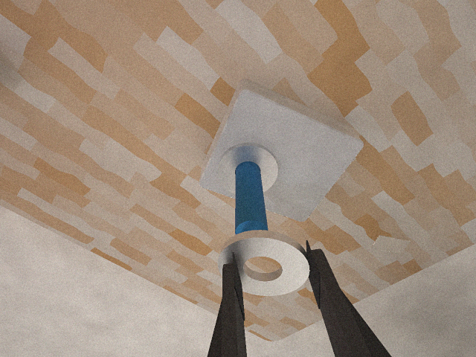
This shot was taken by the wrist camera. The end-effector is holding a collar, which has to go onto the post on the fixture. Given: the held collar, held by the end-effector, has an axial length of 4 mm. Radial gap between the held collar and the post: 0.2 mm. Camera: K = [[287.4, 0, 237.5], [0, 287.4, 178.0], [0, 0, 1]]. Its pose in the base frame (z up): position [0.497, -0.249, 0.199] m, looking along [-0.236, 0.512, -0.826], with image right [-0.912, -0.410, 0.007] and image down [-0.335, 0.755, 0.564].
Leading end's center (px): (263, 261)
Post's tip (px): (251, 235)
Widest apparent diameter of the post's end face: 25 px
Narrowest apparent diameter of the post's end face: 18 px
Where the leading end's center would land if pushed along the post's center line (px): (260, 234)
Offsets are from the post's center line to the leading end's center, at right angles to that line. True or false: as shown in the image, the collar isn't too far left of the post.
True
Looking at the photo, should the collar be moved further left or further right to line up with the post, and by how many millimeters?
Further left, 4.3 mm
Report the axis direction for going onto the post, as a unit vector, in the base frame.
[0.00, 0.00, -1.00]
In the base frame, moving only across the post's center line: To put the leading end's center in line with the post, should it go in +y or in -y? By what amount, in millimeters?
+y, 2.3 mm
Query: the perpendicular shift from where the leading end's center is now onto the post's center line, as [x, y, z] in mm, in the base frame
[3.6, 2.3, 0.0]
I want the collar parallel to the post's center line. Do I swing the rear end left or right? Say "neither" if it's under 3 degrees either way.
Right
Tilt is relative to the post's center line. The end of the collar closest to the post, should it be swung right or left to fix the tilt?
It should be swung left.
